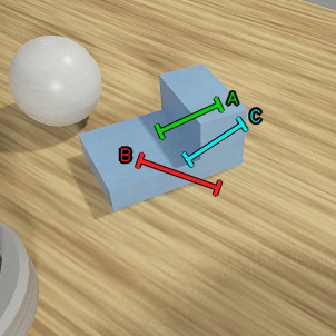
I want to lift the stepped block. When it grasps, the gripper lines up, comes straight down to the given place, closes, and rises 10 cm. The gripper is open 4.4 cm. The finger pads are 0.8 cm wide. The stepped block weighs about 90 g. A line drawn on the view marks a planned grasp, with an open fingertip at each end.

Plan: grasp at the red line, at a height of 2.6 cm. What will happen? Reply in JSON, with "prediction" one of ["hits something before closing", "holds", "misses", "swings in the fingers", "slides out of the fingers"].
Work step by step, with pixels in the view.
Open fingertips: (139, 160) and (217, 188)
Way in: clear.
Between the pads: nothing. They close 1.0 cm short of it.
Answer: {"prediction": "misses"}
